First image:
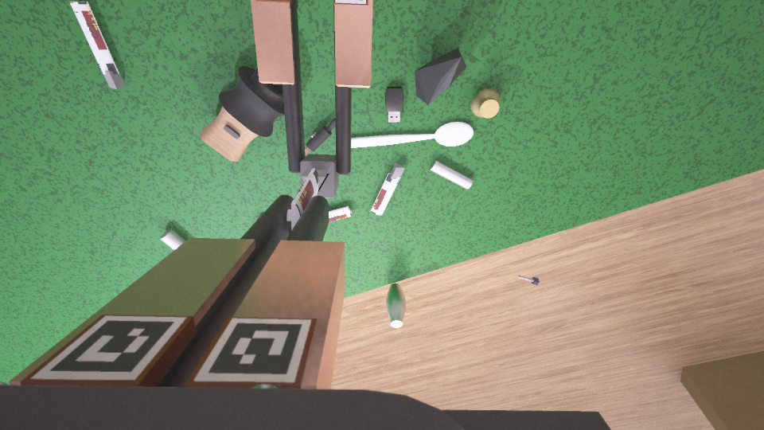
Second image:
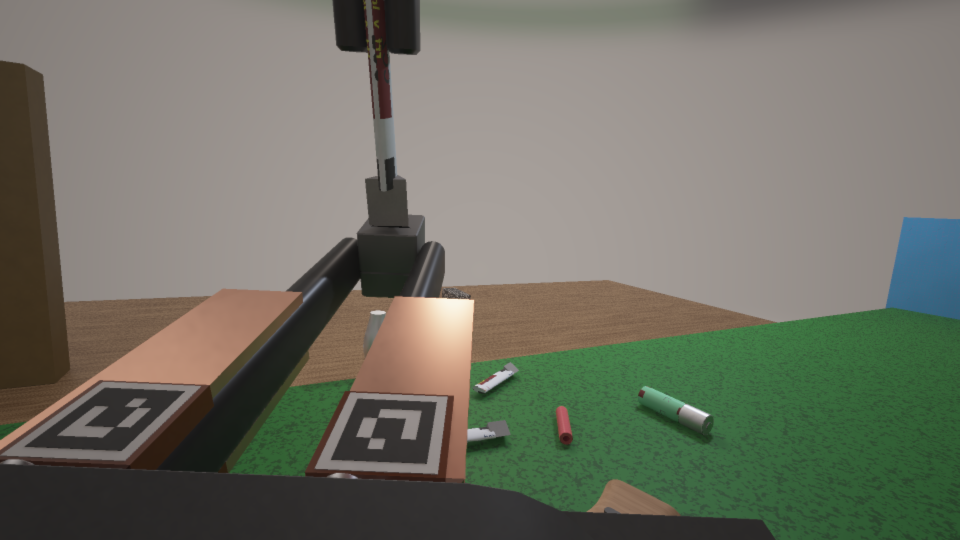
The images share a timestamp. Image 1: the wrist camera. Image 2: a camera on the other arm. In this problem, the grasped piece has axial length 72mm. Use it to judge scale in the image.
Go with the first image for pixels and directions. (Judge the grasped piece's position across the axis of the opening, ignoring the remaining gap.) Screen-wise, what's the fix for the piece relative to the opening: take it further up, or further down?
Take it further down on the screen.
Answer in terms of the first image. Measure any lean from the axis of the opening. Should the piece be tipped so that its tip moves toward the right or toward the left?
Its tip should move toward the right.
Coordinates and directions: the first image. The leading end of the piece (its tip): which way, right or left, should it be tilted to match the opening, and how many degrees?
Right, 2°
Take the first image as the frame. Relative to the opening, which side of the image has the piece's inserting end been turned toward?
Left
